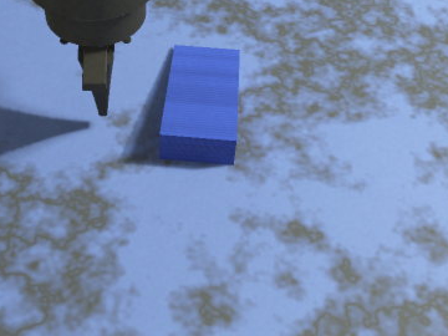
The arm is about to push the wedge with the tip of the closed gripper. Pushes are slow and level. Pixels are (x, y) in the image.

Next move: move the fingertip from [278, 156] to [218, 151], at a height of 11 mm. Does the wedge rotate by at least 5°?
Yes.
